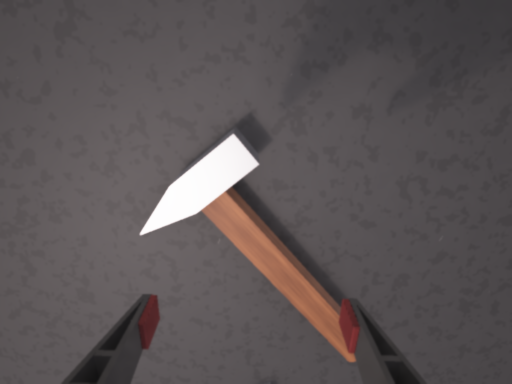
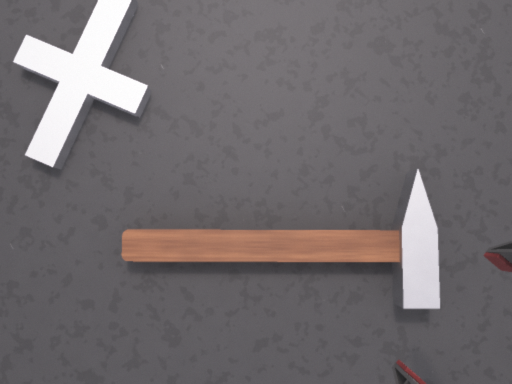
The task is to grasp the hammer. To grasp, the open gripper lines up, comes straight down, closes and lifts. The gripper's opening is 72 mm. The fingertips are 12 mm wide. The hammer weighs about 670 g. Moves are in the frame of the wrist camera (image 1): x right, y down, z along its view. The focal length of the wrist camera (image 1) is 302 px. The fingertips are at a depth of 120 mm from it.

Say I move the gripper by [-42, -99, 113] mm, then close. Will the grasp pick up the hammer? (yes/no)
no

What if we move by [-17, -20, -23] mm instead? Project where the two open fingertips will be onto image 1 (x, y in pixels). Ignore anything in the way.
[82, 272] and [307, 277]

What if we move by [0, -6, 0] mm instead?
[159, 290] and [340, 294]

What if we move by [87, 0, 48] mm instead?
[343, 273] and [471, 276]

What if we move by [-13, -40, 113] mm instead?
[189, 198] and [282, 201]

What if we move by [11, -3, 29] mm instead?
[200, 278] and [345, 281]

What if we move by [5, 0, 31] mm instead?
[188, 283] and [333, 286]

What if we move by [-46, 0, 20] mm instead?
[73, 289] and [228, 293]

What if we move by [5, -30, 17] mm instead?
[182, 225] and [341, 229]
